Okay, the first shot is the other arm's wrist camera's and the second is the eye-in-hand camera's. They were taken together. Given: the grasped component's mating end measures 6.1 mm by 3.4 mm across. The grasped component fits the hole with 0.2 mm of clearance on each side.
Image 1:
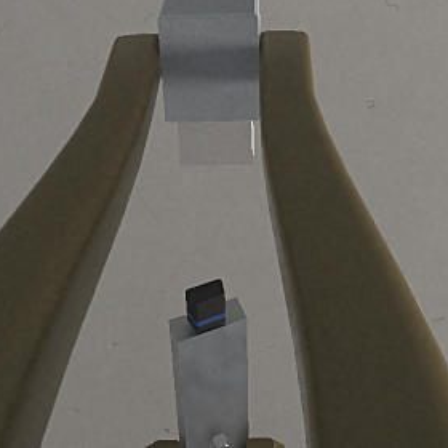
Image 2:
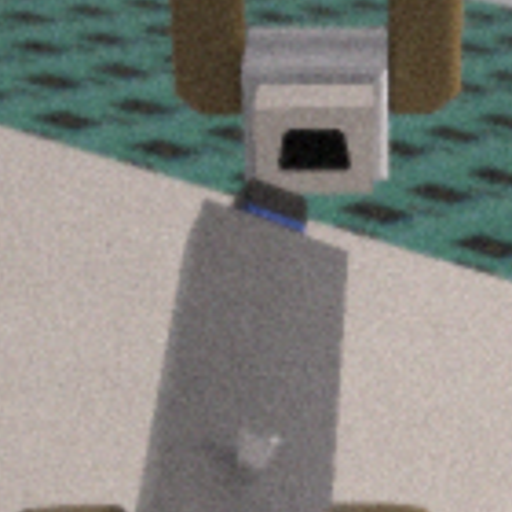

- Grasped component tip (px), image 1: x=206, y=291
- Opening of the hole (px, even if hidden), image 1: x=218, y=151
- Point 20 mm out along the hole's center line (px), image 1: x=224, y=262
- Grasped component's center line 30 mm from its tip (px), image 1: x=212, y=406
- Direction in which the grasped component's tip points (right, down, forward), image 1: [0.01, -0.84, -0.54]
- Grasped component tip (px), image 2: x=272, y=204
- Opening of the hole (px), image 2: x=314, y=150
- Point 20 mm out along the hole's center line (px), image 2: x=308, y=223
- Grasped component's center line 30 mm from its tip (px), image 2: x=243, y=430
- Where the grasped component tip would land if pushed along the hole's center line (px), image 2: x=282, y=120
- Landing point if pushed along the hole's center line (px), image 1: x=198, y=161

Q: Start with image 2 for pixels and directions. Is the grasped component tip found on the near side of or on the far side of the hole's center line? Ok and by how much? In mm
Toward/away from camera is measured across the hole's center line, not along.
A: Near side, 2 mm

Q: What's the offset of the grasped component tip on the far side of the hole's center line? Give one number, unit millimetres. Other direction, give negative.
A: -2

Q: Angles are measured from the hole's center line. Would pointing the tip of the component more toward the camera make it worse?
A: Yes

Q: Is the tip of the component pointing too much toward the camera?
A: Yes

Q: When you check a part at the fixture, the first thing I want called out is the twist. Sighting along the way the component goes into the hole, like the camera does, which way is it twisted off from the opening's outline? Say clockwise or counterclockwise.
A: clockwise

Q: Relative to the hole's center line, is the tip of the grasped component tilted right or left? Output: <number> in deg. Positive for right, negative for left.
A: 0
